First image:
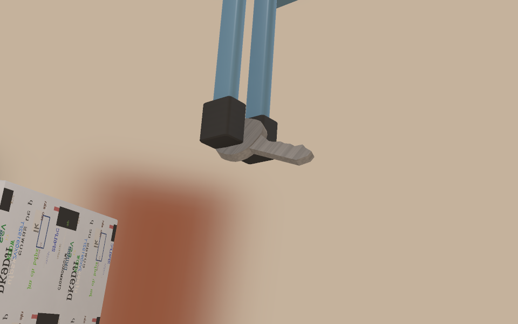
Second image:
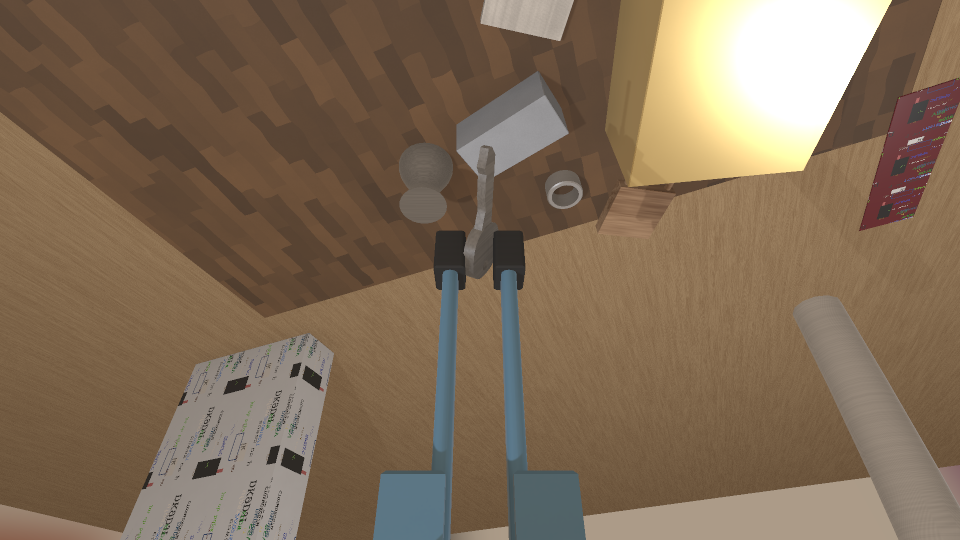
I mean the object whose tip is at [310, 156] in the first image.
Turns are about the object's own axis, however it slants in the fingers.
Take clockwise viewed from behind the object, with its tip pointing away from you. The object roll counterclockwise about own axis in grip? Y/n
Yes
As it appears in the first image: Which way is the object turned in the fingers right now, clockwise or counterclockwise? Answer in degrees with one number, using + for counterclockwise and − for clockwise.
-27
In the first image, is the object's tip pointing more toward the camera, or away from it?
Toward
